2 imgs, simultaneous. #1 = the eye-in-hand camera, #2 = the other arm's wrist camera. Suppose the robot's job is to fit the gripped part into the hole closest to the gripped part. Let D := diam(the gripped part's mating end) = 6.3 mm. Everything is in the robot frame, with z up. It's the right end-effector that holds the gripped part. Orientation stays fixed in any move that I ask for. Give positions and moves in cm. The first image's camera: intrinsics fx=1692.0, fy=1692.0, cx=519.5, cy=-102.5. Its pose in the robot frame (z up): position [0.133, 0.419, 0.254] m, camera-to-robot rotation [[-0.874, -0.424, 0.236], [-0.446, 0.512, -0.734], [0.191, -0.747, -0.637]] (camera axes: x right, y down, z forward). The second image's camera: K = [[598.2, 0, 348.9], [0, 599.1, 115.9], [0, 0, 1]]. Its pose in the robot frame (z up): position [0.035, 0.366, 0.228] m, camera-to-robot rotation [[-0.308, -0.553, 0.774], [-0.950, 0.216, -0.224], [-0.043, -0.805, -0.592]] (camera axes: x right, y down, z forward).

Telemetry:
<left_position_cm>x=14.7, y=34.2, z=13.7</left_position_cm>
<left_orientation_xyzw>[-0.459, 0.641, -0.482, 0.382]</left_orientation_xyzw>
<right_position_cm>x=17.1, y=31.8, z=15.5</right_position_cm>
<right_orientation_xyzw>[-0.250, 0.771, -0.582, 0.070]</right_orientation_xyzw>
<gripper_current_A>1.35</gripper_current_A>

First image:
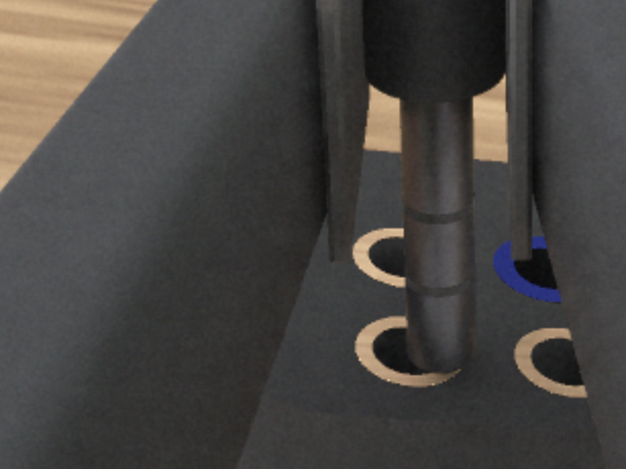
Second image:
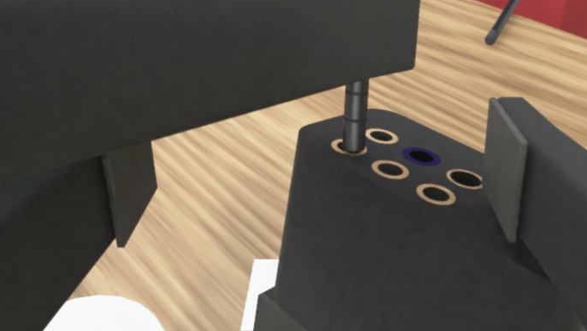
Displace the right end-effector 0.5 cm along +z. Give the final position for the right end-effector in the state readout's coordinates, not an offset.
x=17.1, y=31.8, z=16.0
